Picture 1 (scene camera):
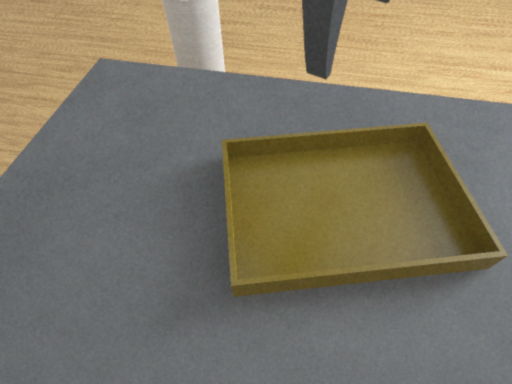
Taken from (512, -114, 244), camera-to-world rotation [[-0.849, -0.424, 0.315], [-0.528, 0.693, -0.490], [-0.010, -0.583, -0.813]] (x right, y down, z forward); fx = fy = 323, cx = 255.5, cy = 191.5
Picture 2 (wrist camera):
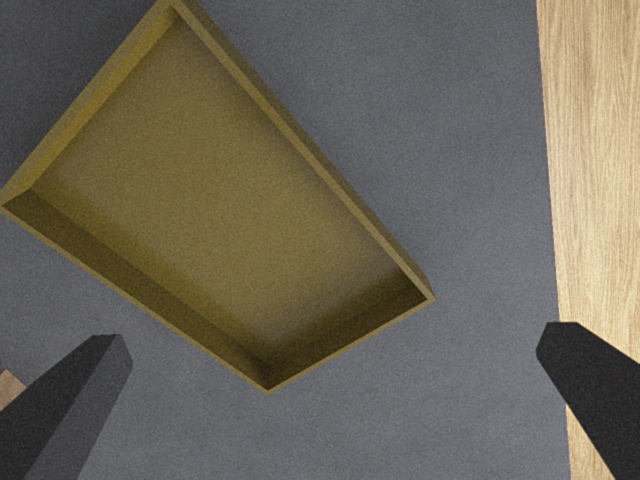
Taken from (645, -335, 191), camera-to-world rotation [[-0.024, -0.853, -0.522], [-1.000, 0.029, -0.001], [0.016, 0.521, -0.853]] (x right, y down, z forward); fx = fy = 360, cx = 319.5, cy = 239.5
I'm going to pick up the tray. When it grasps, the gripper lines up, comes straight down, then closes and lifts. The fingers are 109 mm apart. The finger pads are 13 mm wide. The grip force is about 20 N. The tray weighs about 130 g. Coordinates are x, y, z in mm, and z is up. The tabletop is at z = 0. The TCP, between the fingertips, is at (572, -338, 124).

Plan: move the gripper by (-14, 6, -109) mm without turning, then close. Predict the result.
It's held firmly, and lifts cleanly.

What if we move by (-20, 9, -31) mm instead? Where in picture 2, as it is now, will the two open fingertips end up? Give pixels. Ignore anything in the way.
(156, 320) and (453, 312)
